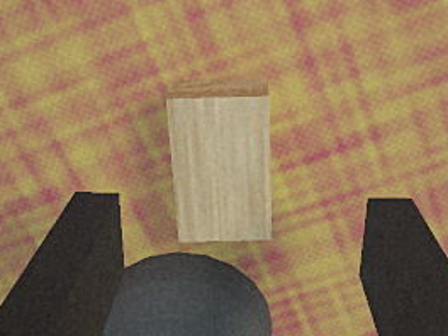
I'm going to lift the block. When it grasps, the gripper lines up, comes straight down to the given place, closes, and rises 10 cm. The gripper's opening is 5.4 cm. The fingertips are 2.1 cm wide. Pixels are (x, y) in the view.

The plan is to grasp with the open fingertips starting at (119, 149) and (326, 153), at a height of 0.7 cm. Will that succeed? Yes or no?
Yes
